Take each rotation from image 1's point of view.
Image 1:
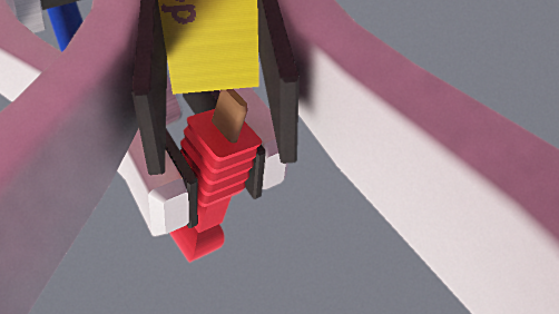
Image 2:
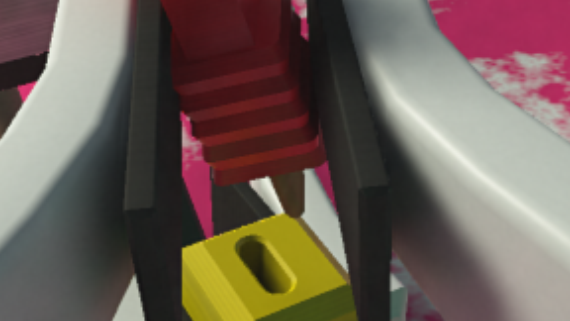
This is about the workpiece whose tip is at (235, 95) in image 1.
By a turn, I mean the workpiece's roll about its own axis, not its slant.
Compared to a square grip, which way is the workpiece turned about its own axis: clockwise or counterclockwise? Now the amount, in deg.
Counterclockwise, 6.9 degrees
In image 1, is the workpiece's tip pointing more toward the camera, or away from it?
Toward
